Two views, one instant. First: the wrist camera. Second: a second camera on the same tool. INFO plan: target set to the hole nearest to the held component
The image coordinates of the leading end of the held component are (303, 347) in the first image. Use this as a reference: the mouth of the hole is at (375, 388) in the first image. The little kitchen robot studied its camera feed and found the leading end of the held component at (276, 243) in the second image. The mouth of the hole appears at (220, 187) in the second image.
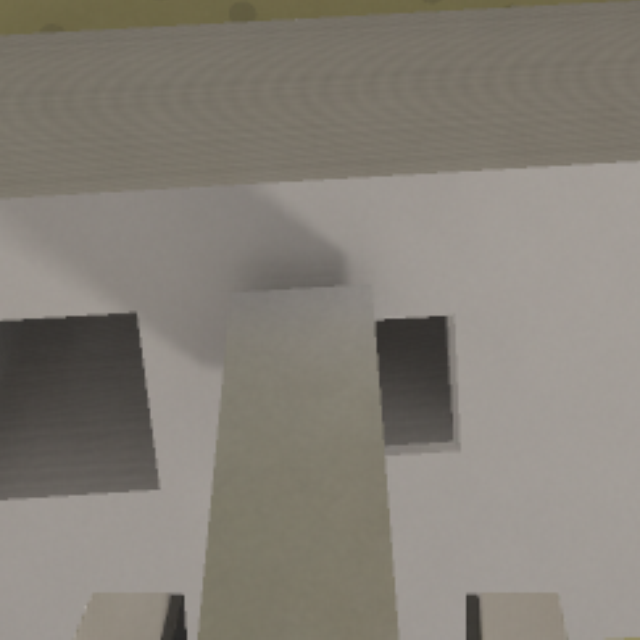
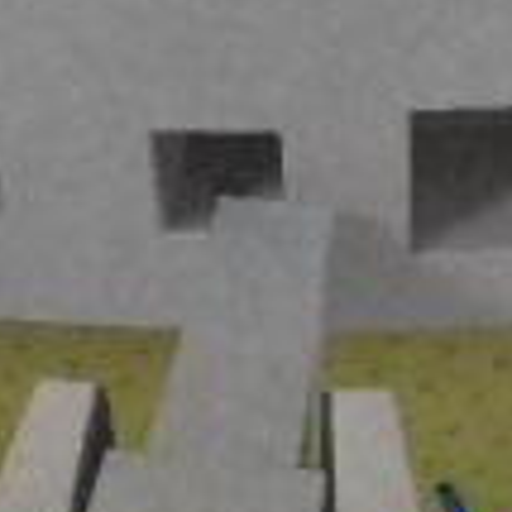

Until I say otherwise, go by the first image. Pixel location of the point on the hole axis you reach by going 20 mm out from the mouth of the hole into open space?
(373, 544)
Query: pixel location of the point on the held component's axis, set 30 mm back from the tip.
(302, 600)
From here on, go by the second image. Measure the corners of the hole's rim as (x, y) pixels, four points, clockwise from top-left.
(150, 134), (280, 134), (286, 236), (164, 234)
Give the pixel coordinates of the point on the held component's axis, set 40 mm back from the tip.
(227, 486)
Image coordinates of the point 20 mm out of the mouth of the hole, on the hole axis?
(201, 290)
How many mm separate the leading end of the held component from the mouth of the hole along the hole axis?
2.2 mm
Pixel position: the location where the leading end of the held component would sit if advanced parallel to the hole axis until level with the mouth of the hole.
(277, 233)
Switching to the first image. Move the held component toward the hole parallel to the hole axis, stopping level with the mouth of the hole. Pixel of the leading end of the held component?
(305, 333)
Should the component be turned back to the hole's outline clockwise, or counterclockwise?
counterclockwise
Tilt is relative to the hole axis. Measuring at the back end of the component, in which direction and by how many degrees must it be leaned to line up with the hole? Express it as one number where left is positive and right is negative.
+3°
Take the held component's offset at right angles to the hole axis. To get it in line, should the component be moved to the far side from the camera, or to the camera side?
To the far side from the camera, 6.7 mm.
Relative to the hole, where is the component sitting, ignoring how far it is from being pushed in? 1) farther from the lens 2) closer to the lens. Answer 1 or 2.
2
